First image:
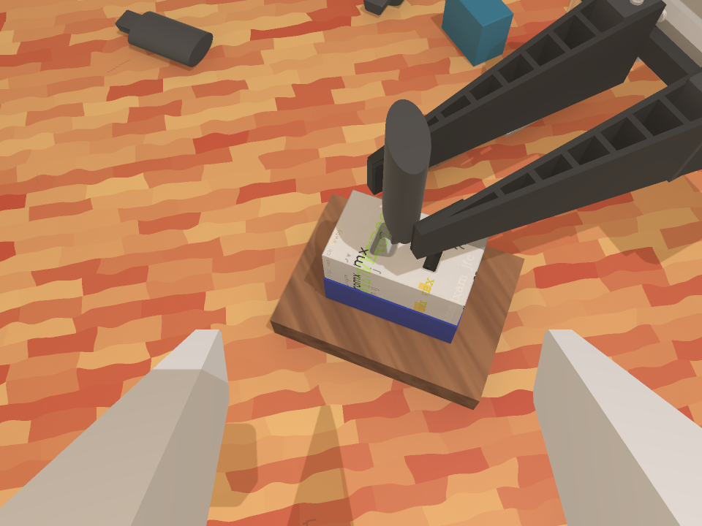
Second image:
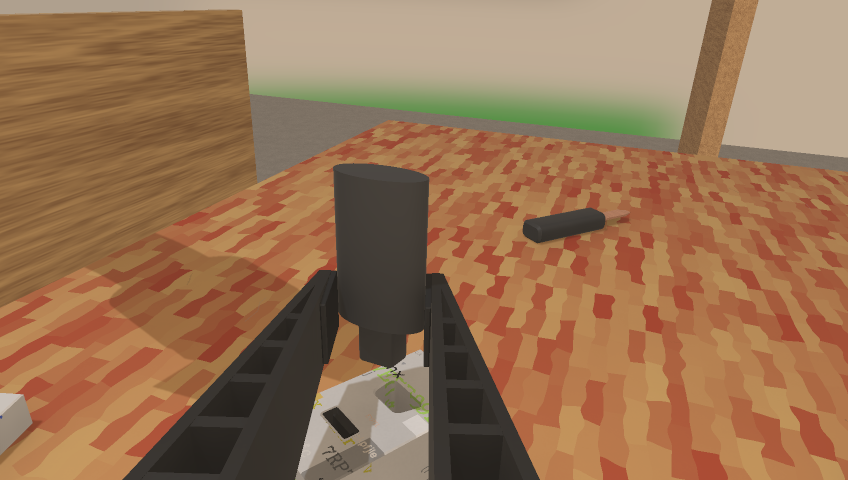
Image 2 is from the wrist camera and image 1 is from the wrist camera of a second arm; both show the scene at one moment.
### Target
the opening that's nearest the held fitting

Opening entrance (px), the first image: [386, 239]
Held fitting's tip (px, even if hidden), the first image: [398, 228]
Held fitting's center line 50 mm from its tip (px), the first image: [406, 147]
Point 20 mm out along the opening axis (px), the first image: [388, 214]
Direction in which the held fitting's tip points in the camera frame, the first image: [0.02, 0.42, 0.91]
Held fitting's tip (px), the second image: [380, 357]
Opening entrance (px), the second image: [396, 395]
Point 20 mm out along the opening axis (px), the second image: [397, 341]
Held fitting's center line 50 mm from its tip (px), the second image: [380, 194]
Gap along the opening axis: 15.3 mm
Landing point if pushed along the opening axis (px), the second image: [380, 399]
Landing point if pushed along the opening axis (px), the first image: [396, 247]
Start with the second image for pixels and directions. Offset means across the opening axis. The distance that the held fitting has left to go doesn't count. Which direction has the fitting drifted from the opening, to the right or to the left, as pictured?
It has drifted to the left.
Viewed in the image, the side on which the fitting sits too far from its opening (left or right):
Left
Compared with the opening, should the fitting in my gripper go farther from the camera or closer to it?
It should go farther from the camera.
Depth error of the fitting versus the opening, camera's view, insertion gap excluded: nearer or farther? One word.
nearer
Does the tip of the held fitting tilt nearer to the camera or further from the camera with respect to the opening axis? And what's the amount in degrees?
Nearer, 1°
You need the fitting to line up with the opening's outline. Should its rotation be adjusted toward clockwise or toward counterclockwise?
It should be adjusted toward clockwise.
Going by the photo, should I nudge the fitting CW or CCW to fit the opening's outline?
Nudge it 28° CW.
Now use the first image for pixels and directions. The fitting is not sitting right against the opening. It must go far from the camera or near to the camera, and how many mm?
Far from the camera, by 2.9 mm.
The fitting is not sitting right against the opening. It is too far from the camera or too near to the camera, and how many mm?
Too near to the camera, by 2.9 mm.
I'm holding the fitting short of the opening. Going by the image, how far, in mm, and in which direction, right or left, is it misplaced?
4.2 mm, right
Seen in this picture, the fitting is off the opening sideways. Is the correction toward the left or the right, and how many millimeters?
Toward the left, 4.2 mm
